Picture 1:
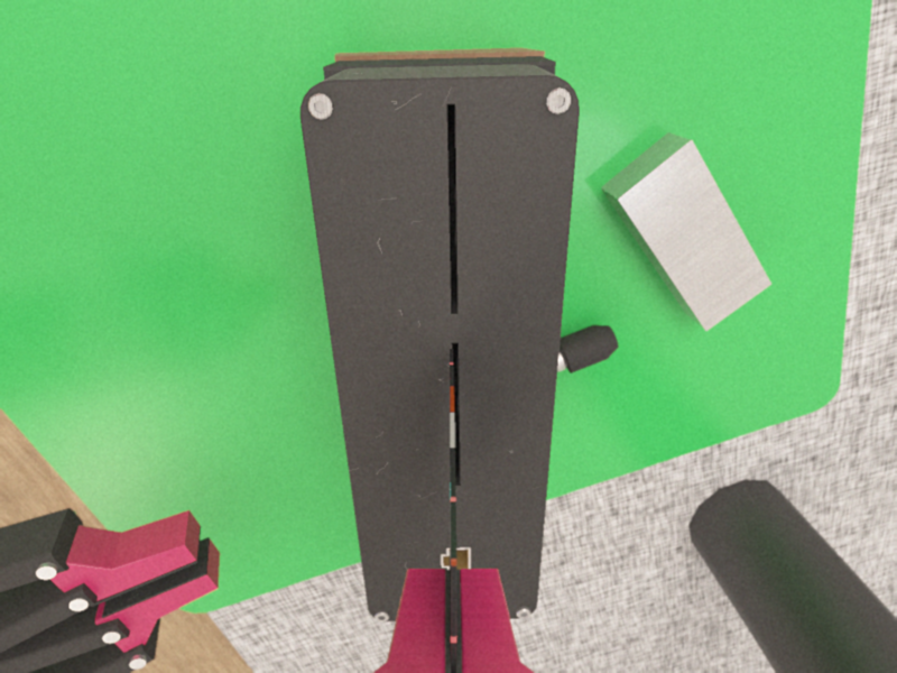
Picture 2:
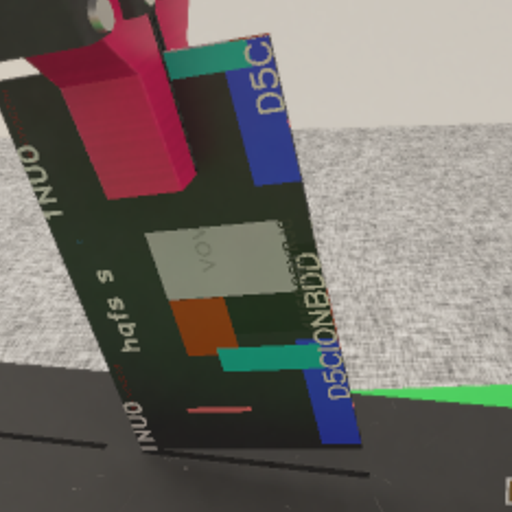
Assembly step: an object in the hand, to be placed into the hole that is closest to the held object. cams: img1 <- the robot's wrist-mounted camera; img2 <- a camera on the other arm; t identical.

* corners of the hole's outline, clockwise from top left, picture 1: (451, 343), (458, 343), (460, 484), (454, 484)
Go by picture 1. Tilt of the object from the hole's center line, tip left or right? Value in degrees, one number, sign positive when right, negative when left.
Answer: 0
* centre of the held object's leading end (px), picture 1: (451, 431)
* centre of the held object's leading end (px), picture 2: (248, 448)
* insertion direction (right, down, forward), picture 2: [0.06, 0.80, 0.59]
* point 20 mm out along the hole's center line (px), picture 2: (243, 393)
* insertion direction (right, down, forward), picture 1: [-0.01, -0.48, 0.88]
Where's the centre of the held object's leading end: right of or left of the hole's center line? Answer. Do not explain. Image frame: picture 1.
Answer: left
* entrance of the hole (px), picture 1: (456, 419)
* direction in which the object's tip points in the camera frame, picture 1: [0.00, -0.34, 0.94]
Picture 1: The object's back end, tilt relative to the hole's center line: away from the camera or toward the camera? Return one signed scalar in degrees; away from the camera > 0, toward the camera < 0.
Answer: -9
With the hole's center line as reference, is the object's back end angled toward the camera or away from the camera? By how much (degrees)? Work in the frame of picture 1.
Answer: 9° toward
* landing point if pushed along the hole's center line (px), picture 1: (450, 419)
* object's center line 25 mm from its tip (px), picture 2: (218, 357)
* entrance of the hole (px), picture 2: (252, 462)
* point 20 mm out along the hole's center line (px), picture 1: (457, 462)
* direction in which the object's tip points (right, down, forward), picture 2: [0.21, 0.80, 0.56]
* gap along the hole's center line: 5.7 mm
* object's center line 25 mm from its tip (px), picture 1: (451, 478)
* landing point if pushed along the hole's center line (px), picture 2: (250, 467)
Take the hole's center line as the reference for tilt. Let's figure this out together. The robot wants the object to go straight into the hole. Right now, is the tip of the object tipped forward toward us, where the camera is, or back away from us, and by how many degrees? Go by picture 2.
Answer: Forward toward us, 3 degrees.
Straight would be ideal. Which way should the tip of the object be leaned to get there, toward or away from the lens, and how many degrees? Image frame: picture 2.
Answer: Away from the lens, 3°
